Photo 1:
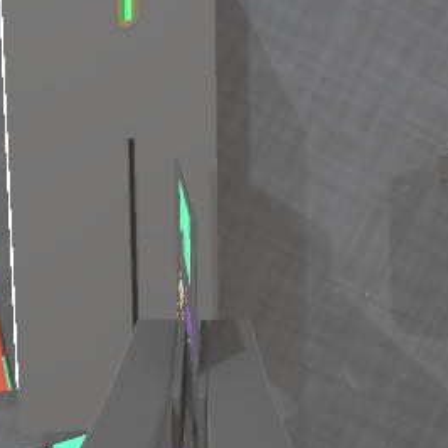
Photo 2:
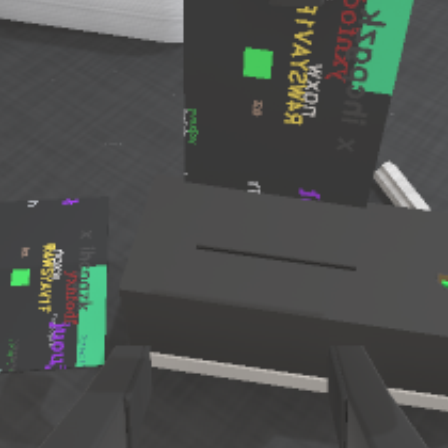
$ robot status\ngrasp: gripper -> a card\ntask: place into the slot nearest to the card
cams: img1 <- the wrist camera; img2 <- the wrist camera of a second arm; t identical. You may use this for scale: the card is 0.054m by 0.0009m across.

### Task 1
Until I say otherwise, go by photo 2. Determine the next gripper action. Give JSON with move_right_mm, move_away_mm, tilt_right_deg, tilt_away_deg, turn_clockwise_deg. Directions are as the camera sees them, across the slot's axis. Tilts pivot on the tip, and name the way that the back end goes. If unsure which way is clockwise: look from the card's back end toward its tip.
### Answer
{"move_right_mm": 1.4, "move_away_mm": 5.4, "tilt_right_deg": -2, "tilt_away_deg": -7, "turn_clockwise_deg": 0}
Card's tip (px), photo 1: x=178, y=279
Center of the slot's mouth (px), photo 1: x=134, y=245
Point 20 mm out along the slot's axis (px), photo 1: x=144, y=261
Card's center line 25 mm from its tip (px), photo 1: x=182, y=305
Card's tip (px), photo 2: x=274, y=194
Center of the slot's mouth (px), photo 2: x=274, y=257
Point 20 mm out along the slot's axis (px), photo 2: x=277, y=218
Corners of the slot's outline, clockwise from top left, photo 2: x=198, y=245, x=352, y=266, x=351, y=269, x=198, y=248
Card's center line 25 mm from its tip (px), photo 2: x=282, y=123
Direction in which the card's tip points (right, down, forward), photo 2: [-0.06, 0.68, 0.73]
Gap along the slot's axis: 37 mm
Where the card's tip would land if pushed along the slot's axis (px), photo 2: x=269, y=269
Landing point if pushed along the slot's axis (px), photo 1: x=155, y=248

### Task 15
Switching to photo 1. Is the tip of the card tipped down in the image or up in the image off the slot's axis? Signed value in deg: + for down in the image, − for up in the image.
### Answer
0.9
